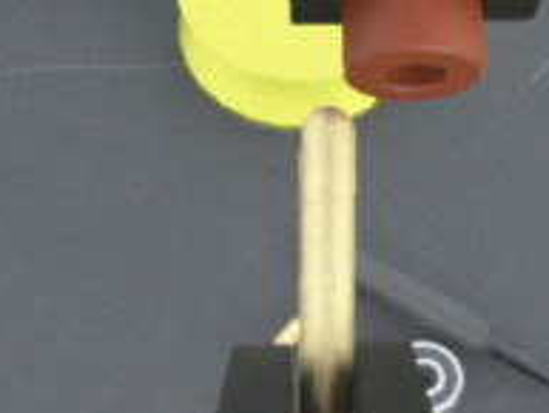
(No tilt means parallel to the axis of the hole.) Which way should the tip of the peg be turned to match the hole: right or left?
Left

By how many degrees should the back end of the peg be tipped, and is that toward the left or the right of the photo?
3°, toward the right.

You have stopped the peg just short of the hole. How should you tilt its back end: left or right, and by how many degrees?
Right, 3°

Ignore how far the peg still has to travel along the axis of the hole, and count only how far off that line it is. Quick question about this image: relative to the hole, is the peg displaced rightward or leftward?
It's displaced leftward.

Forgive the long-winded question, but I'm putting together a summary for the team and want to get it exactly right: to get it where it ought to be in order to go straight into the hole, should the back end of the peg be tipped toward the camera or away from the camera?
Toward

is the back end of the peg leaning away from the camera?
yes

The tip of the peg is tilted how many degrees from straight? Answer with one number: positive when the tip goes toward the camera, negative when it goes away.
+5°
